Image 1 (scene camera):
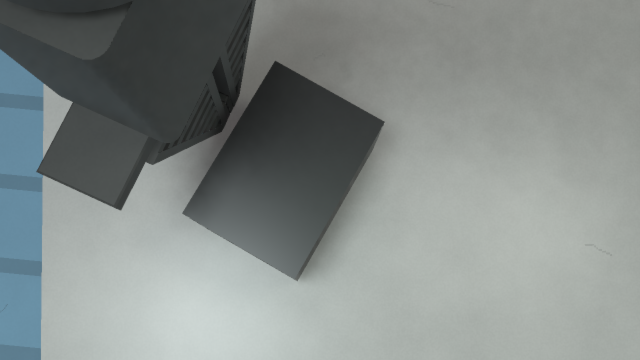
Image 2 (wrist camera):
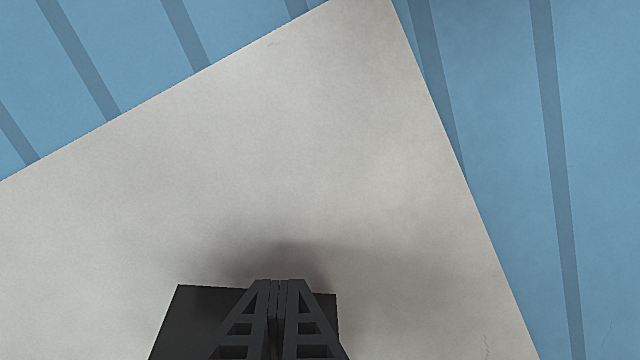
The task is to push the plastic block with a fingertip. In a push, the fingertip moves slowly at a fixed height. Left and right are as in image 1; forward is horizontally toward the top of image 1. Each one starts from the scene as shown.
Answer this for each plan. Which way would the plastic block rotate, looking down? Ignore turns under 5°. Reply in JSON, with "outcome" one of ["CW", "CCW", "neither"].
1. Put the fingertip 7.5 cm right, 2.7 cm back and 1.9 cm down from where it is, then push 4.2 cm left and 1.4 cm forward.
{"outcome": "CCW"}
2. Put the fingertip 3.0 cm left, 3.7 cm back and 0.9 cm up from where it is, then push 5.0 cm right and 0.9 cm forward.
{"outcome": "CCW"}
